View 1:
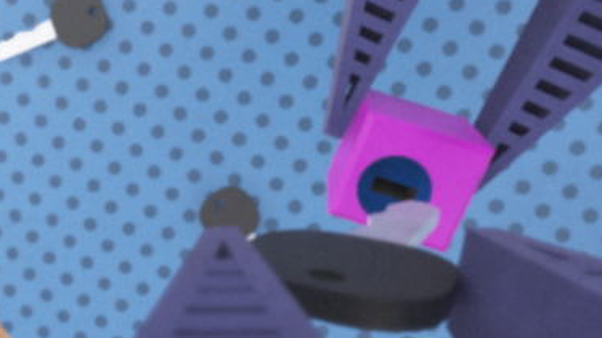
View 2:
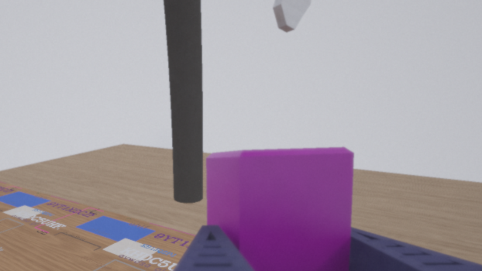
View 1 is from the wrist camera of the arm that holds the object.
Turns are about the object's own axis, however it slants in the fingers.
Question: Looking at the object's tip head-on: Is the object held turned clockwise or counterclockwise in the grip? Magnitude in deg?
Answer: Counterclockwise, 3°
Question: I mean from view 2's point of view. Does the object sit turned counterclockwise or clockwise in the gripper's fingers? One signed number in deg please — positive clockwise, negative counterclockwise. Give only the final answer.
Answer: -3
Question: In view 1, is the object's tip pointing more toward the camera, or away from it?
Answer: Away
